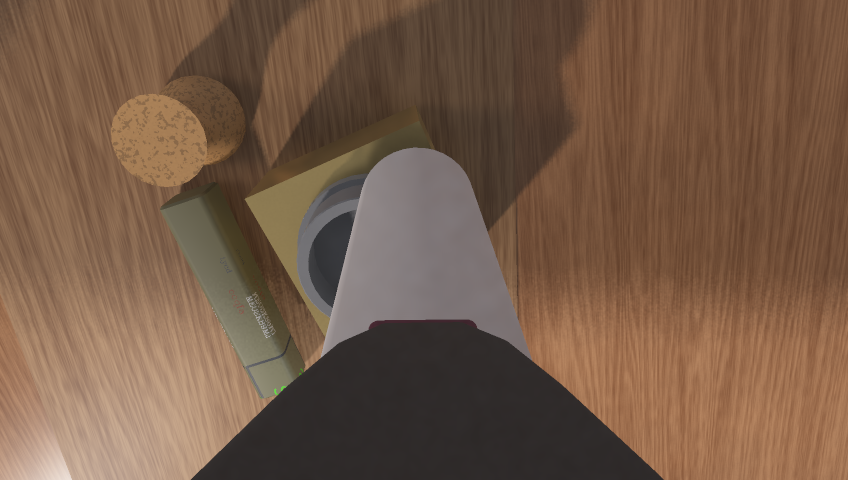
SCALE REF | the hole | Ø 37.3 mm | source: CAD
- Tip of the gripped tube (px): (417, 203)
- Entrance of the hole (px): (369, 266)
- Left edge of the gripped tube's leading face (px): (360, 201)
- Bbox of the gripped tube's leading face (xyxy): [360, 147, 473, 255]
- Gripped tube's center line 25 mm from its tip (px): (418, 235)
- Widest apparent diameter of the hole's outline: 121 px
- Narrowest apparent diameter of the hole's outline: 110 px
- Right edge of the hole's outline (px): (429, 267)
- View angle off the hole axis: 23.9 degrees
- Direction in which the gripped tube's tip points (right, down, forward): [-0.03, -0.39, 0.92]

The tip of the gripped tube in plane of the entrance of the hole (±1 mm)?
Yes
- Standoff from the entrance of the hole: 0.7 mm
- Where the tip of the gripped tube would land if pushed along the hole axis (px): (417, 202)
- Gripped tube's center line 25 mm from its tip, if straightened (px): (420, 233)

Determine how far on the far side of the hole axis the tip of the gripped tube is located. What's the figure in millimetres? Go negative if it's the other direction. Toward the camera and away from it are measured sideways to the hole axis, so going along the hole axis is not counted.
-20.8

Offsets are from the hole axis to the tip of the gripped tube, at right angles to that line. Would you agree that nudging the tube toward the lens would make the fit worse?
Yes

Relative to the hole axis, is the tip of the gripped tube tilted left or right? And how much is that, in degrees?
0.9 degrees right

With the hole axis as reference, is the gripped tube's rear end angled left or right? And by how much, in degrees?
0.9 degrees left

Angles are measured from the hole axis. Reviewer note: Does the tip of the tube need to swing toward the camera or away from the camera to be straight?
The tip needs to swing 1.7° away from the camera.
